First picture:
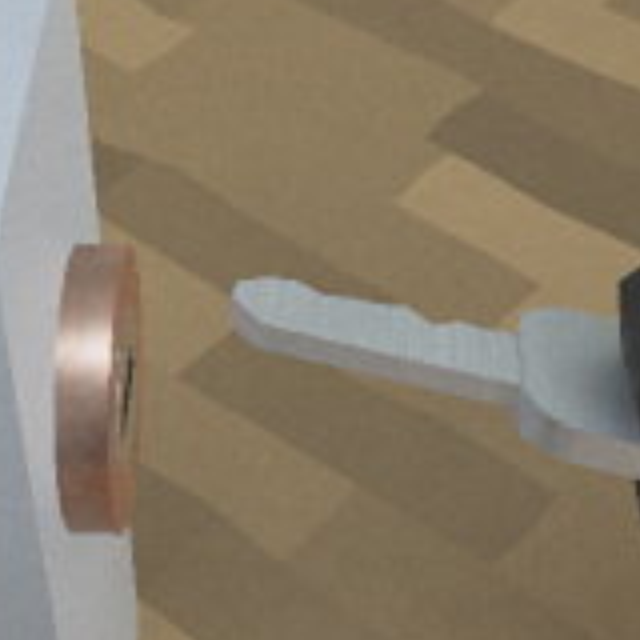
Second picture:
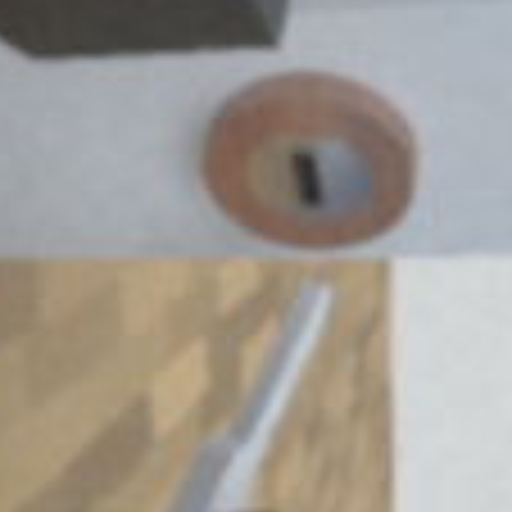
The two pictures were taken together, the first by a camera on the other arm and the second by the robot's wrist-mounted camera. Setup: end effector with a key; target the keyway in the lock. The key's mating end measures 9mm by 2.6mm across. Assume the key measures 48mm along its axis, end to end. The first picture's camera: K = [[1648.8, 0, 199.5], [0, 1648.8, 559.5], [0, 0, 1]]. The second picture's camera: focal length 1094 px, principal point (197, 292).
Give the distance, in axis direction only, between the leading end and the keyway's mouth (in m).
0.0088 m

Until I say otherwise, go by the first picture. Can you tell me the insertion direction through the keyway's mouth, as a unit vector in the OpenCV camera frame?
[-1.00, -0.04, 0.07]

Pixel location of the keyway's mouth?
(126, 391)

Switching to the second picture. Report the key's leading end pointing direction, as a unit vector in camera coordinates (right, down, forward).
[0.41, -0.71, 0.58]

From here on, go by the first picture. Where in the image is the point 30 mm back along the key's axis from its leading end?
(539, 375)

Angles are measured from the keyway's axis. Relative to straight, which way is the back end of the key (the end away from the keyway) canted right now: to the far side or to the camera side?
Far side

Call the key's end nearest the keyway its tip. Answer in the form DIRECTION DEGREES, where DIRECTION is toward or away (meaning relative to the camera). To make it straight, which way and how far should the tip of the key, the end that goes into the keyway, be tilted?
away 6.6

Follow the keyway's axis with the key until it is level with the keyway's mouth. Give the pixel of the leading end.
(137, 299)

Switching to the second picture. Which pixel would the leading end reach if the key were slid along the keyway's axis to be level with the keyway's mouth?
(328, 239)

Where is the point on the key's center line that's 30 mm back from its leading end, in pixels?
(224, 487)

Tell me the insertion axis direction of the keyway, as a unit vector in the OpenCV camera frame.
[0.19, -0.77, 0.61]

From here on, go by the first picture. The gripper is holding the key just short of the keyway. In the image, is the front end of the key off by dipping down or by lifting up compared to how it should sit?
up

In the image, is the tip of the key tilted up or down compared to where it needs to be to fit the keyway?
up

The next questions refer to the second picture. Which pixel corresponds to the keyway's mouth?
(307, 179)

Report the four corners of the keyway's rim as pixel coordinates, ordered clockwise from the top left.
(288, 151), (314, 150), (324, 206), (300, 206)

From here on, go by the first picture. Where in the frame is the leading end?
(231, 301)

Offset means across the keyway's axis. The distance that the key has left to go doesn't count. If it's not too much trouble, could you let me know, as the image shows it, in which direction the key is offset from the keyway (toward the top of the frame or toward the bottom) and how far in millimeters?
Toward the top of the frame, 8.4 mm

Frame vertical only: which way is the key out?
Toward the top

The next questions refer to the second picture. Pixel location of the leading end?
(319, 291)

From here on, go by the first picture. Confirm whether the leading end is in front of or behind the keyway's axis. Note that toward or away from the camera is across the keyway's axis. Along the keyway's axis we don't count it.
Behind

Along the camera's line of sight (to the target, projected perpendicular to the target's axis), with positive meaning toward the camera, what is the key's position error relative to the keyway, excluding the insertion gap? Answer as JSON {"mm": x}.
{"mm": -6.8}

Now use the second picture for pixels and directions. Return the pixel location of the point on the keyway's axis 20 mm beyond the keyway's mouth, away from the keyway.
(283, 307)

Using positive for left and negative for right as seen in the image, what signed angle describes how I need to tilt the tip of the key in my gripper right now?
13.2°
